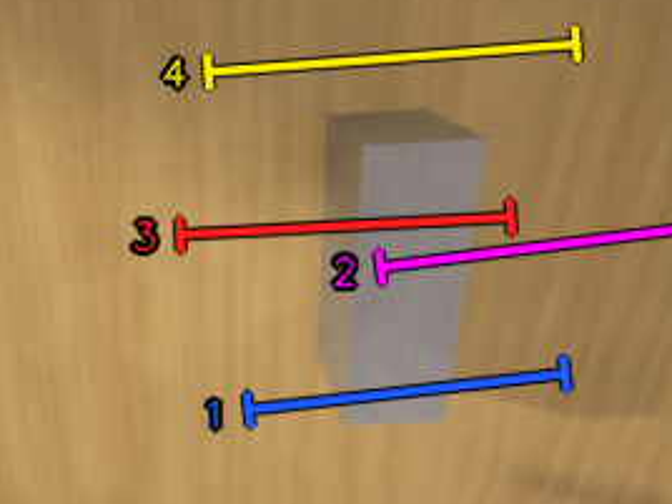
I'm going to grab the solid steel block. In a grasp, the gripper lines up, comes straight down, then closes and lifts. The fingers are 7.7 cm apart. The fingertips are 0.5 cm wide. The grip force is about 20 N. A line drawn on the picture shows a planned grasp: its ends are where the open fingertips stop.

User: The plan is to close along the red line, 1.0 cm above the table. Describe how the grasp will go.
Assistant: It's held firmly, and lifts cleanly.
